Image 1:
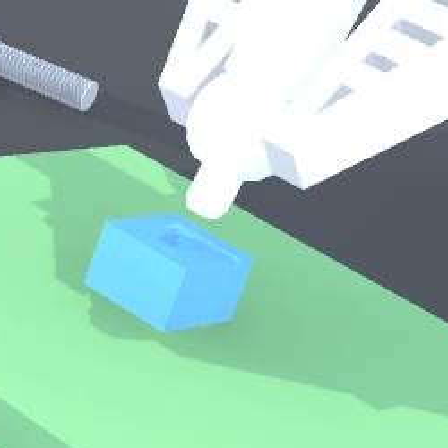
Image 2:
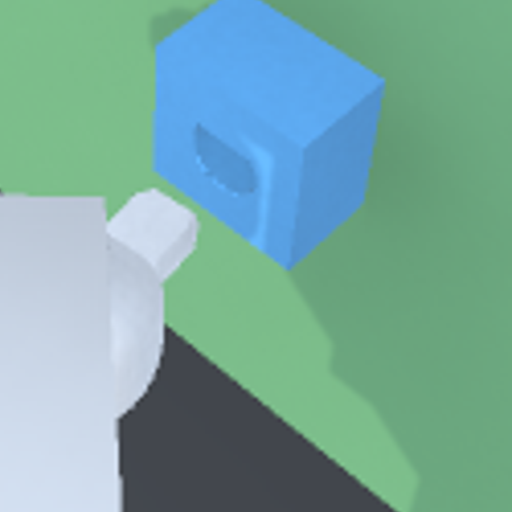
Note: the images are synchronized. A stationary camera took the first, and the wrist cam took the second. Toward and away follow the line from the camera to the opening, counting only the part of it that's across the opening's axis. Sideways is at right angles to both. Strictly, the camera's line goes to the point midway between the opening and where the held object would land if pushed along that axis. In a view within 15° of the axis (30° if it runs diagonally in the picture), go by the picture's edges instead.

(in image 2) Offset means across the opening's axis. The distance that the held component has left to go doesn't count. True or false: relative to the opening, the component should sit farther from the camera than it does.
False
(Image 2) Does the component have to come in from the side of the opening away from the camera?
Yes
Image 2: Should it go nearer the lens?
Yes
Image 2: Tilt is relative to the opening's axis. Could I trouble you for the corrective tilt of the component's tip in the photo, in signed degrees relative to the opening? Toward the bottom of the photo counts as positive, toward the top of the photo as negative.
+7.2°
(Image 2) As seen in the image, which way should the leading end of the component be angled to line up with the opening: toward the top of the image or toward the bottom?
bottom
